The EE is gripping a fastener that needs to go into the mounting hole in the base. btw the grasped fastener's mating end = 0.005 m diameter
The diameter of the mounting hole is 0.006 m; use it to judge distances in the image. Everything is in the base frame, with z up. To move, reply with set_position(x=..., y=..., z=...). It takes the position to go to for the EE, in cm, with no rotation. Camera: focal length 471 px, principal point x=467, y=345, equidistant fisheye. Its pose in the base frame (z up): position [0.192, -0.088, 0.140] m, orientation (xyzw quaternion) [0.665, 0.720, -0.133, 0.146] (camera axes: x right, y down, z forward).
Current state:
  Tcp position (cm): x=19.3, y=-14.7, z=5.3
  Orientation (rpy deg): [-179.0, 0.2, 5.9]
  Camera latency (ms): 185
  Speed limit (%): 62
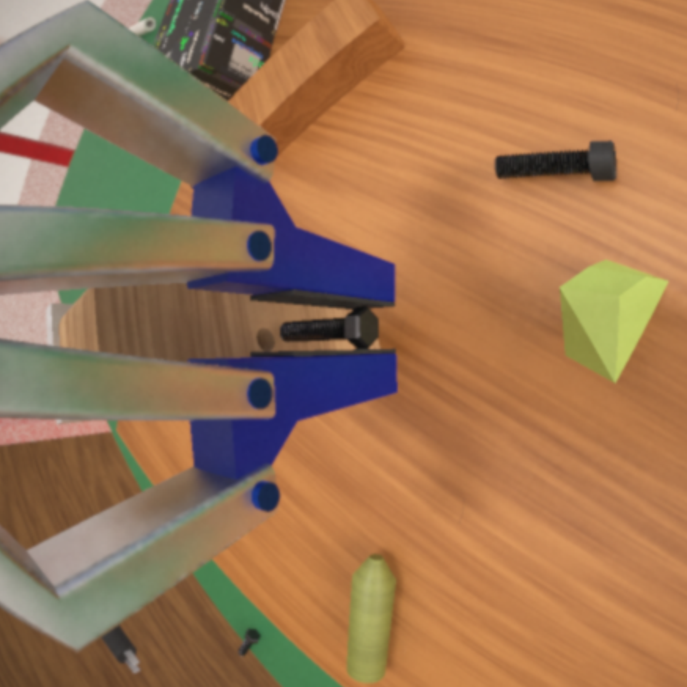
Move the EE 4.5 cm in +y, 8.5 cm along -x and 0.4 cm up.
set_position(x=10.8, y=-10.2, z=5.7)
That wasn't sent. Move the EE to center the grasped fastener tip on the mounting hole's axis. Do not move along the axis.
set_position(x=19.3, y=-14.7, z=5.4)
